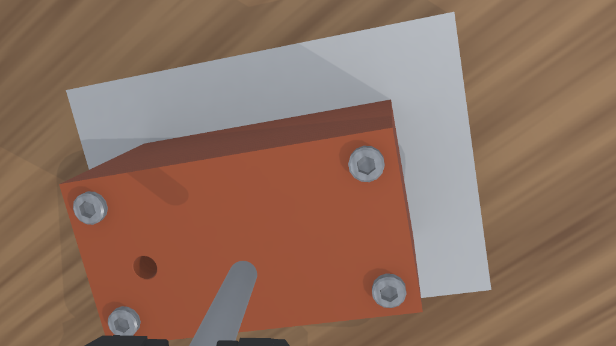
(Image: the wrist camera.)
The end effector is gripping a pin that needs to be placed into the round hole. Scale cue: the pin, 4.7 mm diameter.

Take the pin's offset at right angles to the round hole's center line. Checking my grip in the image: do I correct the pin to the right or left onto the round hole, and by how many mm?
Left, 24 mm

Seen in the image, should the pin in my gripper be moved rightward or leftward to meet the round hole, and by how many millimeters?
Leftward, 24 mm

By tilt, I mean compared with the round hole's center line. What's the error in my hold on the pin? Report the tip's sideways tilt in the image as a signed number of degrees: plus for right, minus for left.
-7°

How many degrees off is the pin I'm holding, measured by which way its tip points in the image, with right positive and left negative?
-7°

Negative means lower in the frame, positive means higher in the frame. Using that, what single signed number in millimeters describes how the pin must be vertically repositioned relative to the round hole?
-6 mm

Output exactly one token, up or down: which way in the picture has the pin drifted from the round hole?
up

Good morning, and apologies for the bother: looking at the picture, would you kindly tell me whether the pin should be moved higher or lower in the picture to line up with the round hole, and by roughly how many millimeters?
Lower, by 6 mm

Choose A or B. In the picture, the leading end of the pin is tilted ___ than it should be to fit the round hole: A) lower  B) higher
A

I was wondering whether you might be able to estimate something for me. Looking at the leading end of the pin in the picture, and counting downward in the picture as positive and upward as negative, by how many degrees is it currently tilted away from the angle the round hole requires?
+8°

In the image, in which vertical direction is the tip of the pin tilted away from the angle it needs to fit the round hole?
Down
